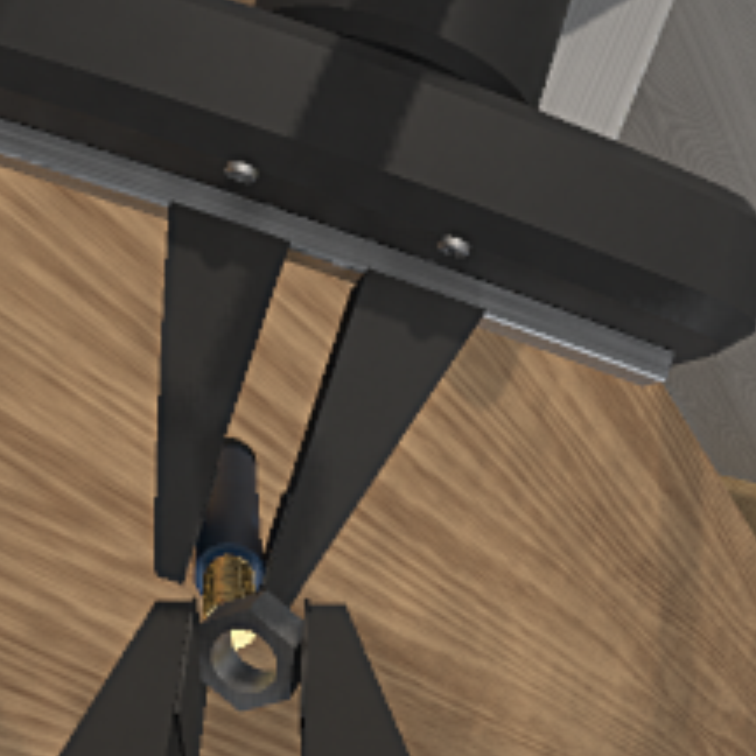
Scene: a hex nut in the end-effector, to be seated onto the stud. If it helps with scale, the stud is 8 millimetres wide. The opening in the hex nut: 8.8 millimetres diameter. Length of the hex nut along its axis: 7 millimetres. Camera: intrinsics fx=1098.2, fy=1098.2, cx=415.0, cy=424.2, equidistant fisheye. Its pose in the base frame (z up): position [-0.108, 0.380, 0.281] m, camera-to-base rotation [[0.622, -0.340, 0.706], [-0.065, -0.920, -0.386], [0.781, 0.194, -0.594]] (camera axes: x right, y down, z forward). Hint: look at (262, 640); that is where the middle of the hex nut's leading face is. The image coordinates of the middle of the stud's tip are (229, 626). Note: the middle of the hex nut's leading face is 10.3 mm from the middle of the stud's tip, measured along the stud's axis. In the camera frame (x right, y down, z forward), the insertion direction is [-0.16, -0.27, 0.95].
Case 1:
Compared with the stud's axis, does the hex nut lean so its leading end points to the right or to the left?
Right
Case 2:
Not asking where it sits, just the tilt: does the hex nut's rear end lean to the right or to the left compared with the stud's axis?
Left
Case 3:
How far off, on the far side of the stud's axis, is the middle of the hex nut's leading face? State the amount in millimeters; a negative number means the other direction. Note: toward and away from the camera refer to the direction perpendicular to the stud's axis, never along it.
-3.0
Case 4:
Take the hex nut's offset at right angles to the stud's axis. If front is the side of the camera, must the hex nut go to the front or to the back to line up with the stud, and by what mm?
To the back, 3.0 mm.
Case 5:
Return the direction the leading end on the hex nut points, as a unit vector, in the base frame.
[0.88, -0.17, -0.44]
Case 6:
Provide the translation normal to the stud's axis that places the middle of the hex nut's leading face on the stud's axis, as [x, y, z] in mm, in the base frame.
[-3.7, -2.5, -2.9]
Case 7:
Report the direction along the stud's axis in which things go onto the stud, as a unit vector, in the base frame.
[0.66, -0.10, -0.74]
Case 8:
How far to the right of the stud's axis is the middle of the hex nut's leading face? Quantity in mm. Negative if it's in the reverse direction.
4.4
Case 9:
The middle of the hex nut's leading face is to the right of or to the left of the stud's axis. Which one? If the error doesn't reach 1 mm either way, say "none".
Right
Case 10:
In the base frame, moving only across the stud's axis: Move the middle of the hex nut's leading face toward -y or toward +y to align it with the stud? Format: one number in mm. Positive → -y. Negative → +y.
2.5
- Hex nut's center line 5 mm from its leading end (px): (249, 656)
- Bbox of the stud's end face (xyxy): [202, 602, 256, 650]
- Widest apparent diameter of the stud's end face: 55 px
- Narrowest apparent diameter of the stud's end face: 49 px
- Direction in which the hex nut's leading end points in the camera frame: [0.22, -0.23, 0.95]
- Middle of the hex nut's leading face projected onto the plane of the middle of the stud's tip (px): (260, 606)
